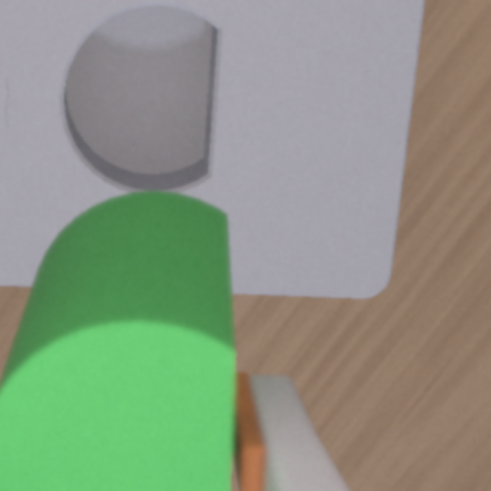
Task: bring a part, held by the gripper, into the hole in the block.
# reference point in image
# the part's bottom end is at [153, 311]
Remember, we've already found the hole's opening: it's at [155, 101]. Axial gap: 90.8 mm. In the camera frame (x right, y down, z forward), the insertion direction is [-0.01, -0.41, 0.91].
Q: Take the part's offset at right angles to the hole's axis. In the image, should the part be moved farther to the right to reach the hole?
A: Yes
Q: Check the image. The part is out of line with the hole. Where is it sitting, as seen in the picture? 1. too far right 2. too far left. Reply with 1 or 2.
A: 2
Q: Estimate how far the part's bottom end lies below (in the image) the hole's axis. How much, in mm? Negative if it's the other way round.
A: 4.9
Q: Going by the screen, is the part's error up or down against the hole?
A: The error is down on the screen.
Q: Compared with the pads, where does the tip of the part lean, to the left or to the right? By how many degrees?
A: right, 3.3°
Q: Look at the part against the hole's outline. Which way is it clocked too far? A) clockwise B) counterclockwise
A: B
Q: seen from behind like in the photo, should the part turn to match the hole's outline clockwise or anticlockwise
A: clockwise
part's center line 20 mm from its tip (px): [147, 381]
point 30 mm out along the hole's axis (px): [162, 141]
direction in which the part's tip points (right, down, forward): [0.06, -0.41, 0.91]
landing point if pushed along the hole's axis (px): [136, 131]
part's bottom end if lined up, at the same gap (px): [184, 267]
